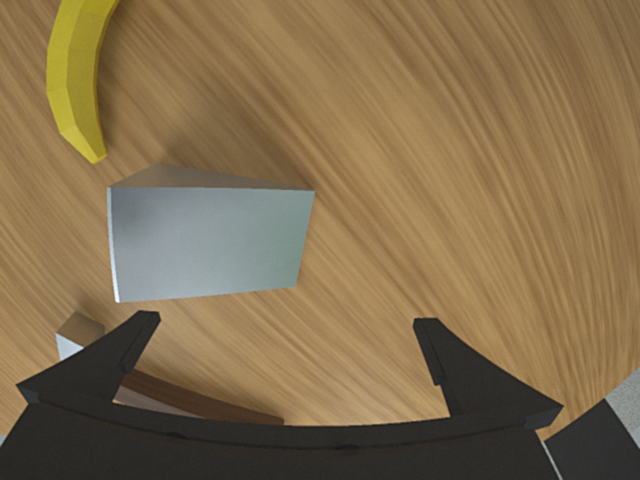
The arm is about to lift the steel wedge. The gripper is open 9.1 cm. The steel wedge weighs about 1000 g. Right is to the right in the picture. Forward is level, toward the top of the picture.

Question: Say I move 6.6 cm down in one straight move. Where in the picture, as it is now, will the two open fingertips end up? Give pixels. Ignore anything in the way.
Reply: (209, 242) and (380, 244)

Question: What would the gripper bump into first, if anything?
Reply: The steel wedge
